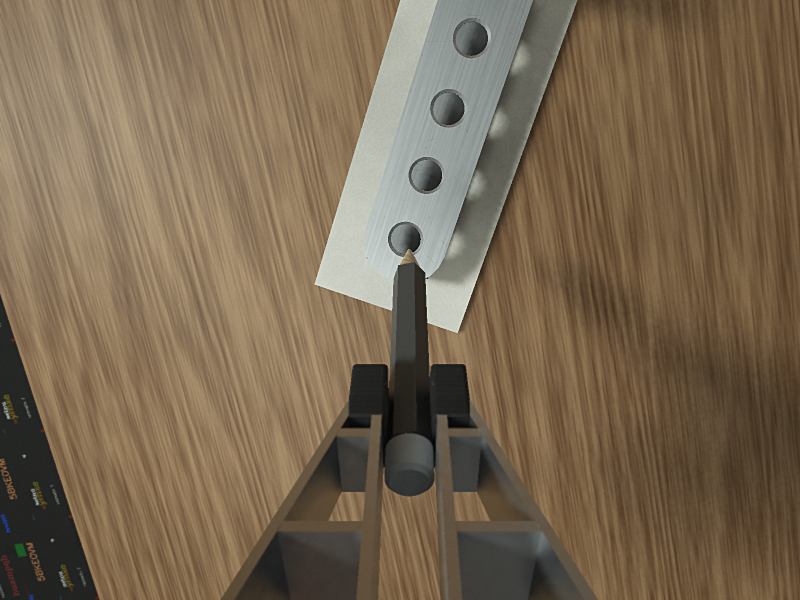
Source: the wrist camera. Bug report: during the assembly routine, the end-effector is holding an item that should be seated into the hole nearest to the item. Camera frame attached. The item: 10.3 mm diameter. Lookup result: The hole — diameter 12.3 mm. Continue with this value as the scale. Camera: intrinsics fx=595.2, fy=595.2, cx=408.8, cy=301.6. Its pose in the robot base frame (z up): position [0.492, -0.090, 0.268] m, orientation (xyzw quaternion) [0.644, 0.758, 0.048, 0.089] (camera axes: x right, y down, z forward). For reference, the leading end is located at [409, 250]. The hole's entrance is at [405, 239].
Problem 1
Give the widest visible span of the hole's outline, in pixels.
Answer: 30 px
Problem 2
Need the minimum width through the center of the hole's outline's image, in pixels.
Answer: 30 px
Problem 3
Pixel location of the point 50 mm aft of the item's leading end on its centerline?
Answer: [409, 340]
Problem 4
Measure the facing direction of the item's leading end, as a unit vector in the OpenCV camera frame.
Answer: [0.00, -0.56, 0.83]
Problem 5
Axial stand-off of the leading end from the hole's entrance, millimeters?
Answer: Hard to tell from nearly end-on: roughly 37 to 62 mm. A look from the side would settle it.
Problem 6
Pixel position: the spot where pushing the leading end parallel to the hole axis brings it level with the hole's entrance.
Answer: [416, 239]
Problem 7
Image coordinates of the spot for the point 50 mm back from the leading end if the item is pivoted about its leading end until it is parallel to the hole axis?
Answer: [394, 270]
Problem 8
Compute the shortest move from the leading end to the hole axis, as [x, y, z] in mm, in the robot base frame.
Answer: [0.6, -4.5, 0.0]
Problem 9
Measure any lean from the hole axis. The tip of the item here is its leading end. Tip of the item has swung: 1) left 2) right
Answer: 1
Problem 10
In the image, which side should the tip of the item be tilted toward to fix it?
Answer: Right
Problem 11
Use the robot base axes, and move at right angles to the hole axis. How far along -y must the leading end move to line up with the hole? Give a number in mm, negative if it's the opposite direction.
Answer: 4.5
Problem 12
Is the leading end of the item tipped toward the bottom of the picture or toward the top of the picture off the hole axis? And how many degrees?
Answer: up, 23 deg
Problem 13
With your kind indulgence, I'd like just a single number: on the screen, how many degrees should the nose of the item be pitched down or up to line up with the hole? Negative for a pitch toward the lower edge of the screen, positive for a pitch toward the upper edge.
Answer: -23°
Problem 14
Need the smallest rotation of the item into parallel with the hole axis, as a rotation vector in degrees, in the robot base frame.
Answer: [8, -22, 0]
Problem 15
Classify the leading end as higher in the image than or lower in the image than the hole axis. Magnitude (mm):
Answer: lower, 0.1 mm
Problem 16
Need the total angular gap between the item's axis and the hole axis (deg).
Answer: 24 deg
